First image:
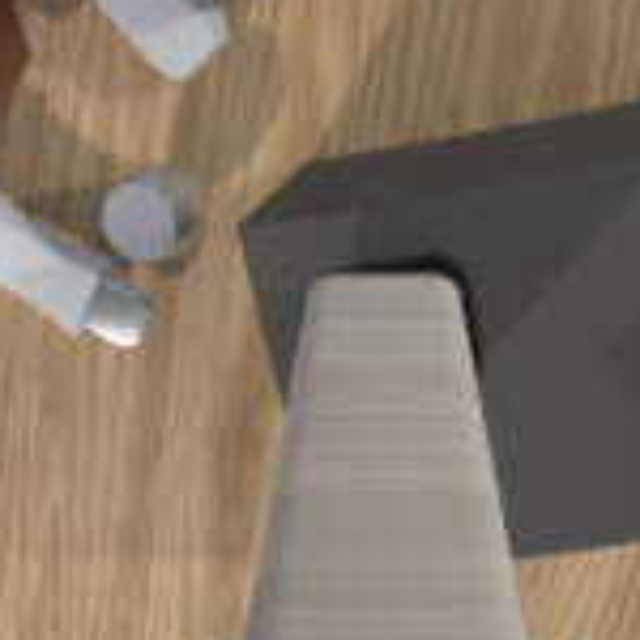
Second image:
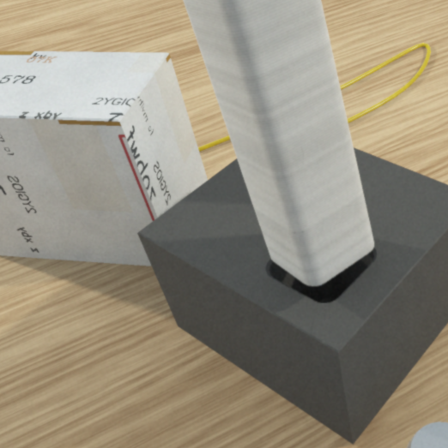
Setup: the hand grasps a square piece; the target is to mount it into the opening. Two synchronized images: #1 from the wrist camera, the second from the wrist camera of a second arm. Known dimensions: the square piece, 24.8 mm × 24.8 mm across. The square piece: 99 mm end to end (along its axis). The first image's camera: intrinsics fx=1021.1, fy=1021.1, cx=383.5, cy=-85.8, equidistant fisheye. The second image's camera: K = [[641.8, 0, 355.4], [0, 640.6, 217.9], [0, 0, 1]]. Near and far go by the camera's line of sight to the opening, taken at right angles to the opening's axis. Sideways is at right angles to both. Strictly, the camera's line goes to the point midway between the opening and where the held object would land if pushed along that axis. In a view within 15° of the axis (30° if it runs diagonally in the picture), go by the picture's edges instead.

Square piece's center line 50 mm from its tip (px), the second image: x=280, y=100
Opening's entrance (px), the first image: x=400, y=332
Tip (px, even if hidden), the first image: x=384, y=340
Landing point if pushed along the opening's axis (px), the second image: x=324, y=264
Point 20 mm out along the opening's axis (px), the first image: x=379, y=380

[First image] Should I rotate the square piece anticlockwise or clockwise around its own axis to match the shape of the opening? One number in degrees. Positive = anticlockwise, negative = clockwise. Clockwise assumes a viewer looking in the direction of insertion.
+12

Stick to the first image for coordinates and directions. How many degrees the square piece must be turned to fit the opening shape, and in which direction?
12° counterclockwise
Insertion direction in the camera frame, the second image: [0.08, 0.73, 0.68]
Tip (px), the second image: x=322, y=253

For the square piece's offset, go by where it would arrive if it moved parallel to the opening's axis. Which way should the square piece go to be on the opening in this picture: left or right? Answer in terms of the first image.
right

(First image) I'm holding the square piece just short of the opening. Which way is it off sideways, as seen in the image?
Left.

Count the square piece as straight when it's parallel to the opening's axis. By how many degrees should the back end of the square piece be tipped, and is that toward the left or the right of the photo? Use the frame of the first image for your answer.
10°, toward the left.

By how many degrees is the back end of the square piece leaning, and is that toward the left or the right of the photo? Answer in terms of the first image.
10°, toward the right.
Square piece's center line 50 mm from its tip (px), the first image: x=384, y=498
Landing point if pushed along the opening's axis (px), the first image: x=389, y=329
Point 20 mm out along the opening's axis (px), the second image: x=313, y=212
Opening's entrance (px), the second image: x=321, y=260

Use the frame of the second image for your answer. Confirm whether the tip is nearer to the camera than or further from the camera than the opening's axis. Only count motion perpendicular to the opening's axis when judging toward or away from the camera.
Nearer

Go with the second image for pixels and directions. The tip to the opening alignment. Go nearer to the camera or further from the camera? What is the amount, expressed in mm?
Further, 1.8 mm
